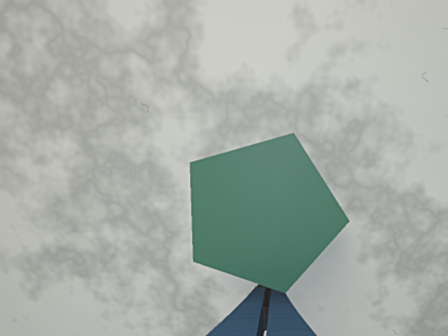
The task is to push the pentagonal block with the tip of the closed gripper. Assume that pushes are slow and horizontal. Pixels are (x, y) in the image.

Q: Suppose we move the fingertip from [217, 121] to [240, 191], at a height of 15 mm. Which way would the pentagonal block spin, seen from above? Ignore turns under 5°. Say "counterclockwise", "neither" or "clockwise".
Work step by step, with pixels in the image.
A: In the image, it goes mostly down.
The center of mass is at [265, 205].
The push's line passes left of the center of mass.
Pushing down, left of the center of mass, turns it counterclockwise.
Answer: counterclockwise
